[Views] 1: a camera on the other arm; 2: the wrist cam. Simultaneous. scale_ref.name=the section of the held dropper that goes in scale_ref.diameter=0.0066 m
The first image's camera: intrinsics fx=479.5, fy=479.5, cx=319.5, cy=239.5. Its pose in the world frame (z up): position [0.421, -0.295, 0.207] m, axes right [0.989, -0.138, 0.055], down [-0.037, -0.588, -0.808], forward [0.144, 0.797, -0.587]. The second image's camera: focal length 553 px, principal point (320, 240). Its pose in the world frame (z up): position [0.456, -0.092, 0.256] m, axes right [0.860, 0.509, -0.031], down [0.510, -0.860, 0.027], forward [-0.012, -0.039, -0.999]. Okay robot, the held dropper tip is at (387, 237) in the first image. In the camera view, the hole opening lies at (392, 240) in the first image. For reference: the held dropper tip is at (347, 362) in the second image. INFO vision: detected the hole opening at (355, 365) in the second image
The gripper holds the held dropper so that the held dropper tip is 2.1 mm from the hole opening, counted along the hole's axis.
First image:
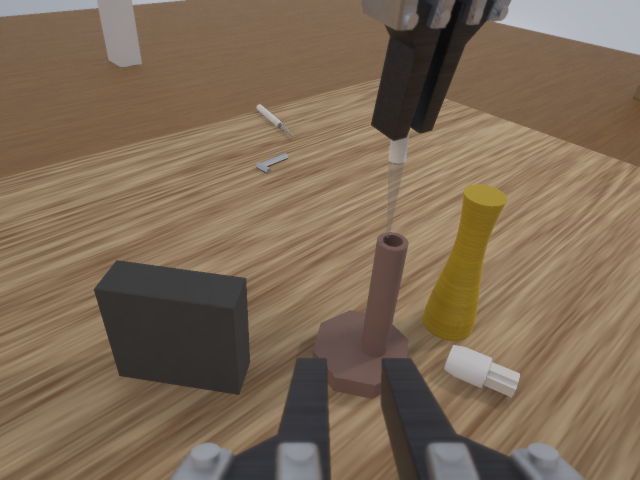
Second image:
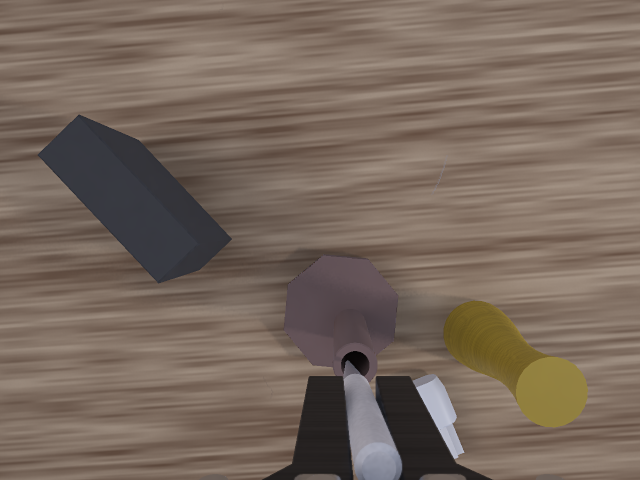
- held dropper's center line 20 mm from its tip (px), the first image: (392, 197)
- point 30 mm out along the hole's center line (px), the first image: (403, 182)
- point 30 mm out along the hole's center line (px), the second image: (358, 394)
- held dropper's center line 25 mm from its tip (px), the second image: (352, 378)
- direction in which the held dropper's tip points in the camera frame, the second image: [0.00, 0.05, 1.00]
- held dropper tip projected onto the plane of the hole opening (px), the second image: (347, 361)
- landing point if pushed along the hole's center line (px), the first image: (387, 241)
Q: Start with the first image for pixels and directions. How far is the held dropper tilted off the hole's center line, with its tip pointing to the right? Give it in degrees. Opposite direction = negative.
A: 2
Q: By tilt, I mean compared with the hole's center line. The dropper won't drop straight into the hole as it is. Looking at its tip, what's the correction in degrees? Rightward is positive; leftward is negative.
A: -2°
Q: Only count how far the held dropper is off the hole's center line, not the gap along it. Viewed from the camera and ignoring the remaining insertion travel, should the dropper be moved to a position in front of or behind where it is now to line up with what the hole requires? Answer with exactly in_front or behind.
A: behind
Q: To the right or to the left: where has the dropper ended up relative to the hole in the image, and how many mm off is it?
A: To the left, 2.5 mm
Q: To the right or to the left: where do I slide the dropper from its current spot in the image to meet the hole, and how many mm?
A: To the right, 2.5 mm
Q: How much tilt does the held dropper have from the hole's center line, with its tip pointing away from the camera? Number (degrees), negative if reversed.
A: -4
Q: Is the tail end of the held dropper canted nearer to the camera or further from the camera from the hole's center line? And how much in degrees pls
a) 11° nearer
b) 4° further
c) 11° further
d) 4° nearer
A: b
